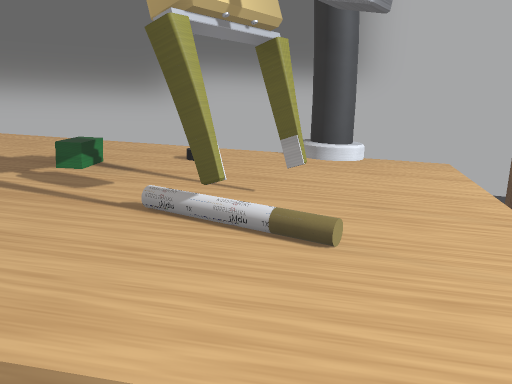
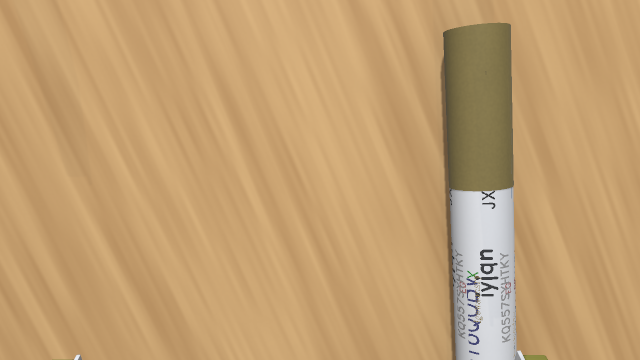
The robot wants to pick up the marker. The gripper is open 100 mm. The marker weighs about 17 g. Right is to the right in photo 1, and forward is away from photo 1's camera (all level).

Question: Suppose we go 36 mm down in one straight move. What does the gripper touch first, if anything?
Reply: The marker
